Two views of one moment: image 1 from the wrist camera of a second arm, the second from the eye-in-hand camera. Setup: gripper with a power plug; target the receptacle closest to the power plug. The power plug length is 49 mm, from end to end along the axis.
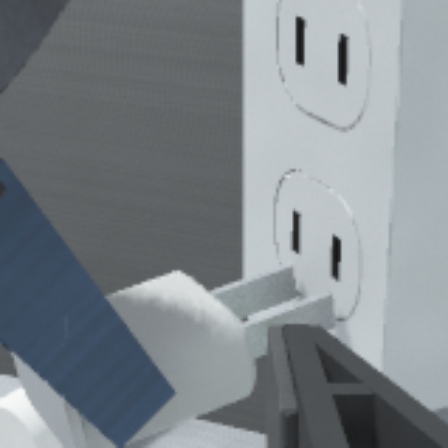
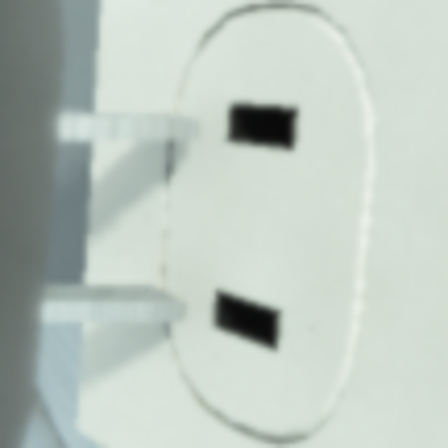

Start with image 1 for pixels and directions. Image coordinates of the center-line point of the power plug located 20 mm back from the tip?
(207, 333)
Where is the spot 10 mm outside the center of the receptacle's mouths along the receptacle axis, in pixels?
(262, 255)
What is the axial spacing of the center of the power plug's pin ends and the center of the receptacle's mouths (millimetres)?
0.5 mm
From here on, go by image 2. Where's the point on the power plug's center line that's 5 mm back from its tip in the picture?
(109, 215)
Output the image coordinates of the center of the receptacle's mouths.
(253, 223)
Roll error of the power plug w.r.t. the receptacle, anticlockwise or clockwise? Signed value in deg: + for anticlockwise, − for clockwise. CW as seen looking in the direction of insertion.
-1
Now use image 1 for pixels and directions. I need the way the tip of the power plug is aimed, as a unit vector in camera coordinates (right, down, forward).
[0.88, -0.34, 0.34]
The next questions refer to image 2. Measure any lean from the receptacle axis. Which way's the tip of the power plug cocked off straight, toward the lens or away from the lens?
Toward
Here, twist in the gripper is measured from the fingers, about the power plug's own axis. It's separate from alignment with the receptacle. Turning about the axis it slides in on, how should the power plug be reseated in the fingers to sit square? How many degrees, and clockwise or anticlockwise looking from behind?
11 degrees anticlockwise
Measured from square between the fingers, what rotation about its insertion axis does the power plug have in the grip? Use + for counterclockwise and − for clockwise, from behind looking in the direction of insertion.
-11°
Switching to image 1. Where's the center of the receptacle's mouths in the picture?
(315, 244)
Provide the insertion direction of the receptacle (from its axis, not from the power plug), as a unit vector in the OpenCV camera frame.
[0.89, -0.21, 0.41]
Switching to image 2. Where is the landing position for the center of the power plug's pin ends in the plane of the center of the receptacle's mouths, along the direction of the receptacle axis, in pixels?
(183, 215)
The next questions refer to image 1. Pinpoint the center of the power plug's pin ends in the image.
(313, 294)
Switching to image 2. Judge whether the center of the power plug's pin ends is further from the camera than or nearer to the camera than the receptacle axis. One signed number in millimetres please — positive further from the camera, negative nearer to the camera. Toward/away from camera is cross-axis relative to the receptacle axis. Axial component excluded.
8.6
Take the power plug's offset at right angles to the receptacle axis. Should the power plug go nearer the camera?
Yes
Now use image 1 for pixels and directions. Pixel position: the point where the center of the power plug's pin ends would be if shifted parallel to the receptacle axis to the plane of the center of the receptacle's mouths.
(315, 293)
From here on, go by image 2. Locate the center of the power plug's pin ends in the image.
(176, 215)
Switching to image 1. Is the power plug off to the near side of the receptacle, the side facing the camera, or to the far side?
far
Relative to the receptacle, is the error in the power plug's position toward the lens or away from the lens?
Away from the lens
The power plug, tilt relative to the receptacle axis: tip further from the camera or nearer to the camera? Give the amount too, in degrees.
Nearer, 4 degrees
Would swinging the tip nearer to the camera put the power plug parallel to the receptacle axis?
No
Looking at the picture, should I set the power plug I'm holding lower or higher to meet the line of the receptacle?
higher
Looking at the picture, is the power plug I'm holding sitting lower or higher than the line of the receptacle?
lower
